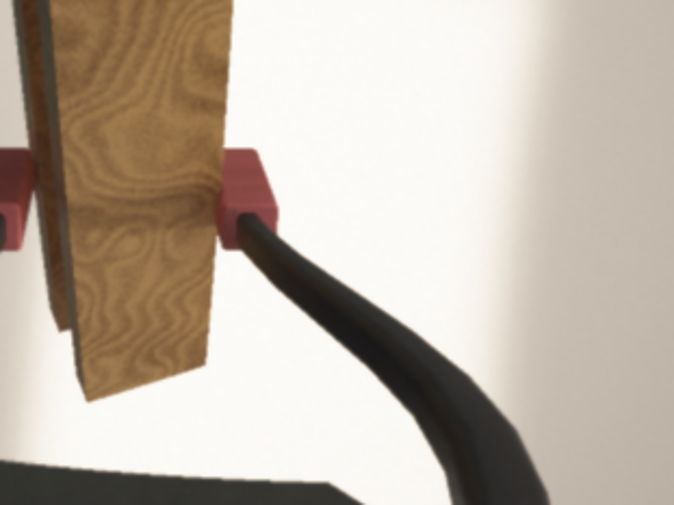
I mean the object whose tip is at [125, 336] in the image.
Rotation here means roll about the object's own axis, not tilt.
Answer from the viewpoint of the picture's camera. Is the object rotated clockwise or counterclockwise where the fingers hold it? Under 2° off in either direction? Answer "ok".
counterclockwise
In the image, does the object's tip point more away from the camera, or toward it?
away
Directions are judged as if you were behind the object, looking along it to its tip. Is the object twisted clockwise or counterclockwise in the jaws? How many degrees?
19.6° counterclockwise
